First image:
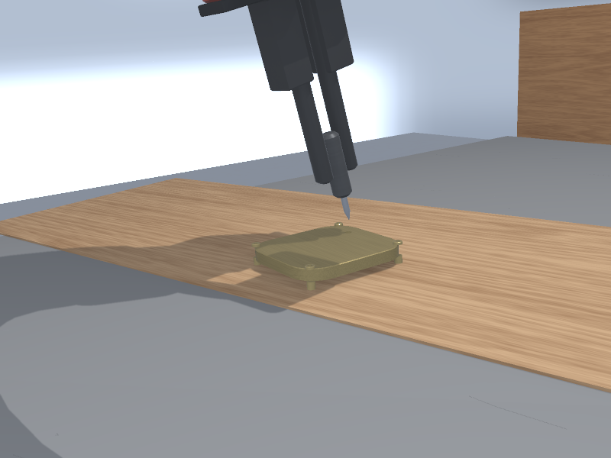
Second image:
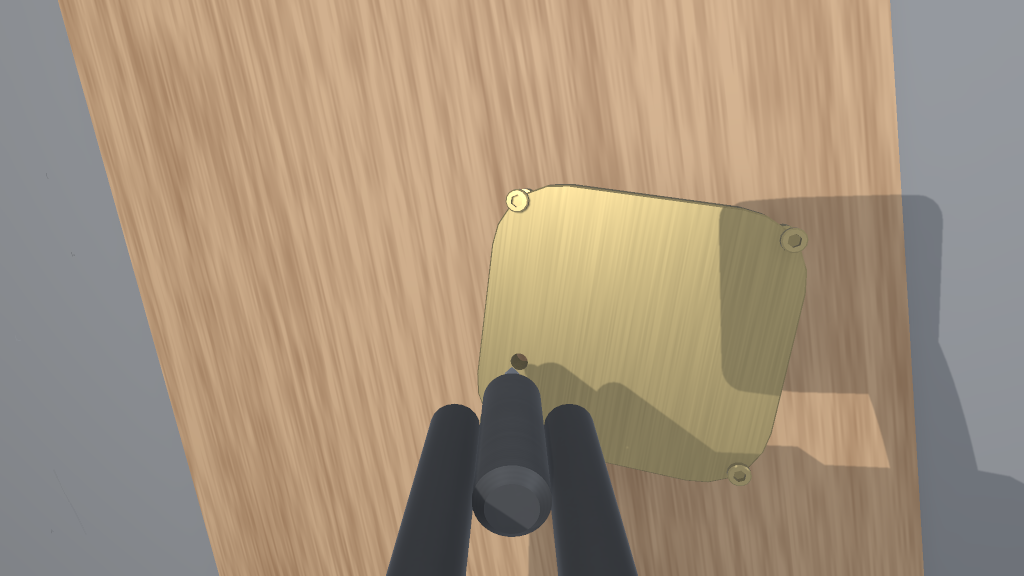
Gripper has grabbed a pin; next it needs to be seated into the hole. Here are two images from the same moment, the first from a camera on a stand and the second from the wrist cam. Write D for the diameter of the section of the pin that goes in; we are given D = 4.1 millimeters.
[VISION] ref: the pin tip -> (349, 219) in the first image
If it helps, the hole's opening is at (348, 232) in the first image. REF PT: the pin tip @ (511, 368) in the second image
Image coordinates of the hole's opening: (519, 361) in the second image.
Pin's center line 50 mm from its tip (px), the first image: (331, 147)
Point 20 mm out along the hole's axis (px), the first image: (347, 202)
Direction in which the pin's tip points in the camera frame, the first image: [0.24, 0.89, 0.38]
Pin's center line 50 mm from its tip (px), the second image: (511, 475)
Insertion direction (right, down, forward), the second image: [0.22, -0.20, 0.95]
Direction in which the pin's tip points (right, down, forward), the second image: [0.00, -0.24, 0.97]
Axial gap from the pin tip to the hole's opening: 9 mm
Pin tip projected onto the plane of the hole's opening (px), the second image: (519, 357)
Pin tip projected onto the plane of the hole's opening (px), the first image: (349, 232)

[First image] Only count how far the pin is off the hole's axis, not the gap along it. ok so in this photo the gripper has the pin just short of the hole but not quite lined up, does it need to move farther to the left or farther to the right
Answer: farther to the left

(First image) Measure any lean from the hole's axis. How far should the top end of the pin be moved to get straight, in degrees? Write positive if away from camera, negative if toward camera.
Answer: +8°

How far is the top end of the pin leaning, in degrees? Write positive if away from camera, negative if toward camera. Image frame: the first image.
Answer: -8°

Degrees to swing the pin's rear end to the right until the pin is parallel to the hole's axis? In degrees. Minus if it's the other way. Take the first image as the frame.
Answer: 10

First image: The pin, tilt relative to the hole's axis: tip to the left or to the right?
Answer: Right

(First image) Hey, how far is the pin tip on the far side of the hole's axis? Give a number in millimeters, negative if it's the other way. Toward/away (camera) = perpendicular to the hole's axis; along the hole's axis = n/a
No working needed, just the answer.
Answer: -1

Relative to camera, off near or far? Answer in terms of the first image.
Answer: Near

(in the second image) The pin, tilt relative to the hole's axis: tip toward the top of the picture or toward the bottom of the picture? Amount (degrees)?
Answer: Up, 2°
